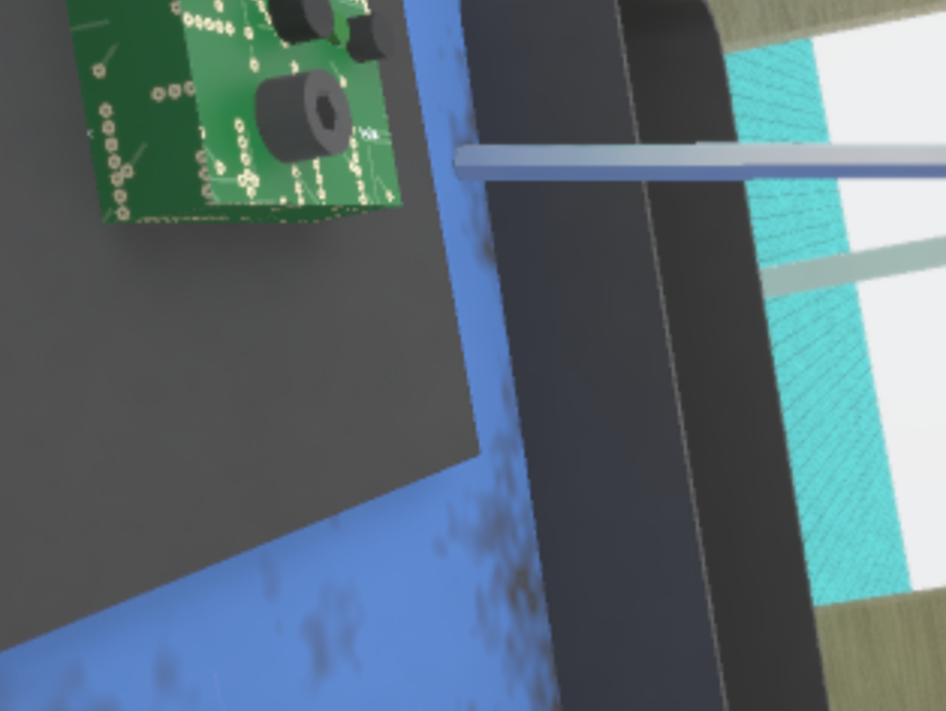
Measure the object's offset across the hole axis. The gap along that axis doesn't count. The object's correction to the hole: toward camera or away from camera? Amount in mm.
Away from camera, 4.4 mm.
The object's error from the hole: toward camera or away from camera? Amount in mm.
Toward camera, 4.4 mm.
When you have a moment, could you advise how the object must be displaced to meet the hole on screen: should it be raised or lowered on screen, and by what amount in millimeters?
Raised, 9.0 mm
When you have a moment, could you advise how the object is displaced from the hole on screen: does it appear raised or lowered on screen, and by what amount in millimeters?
Lowered, 9.0 mm
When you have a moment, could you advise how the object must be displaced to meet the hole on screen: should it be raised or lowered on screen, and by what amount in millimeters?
Raised, 9.0 mm
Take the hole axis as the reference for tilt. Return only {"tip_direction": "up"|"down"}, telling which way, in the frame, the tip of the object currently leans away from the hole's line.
{"tip_direction": "up"}
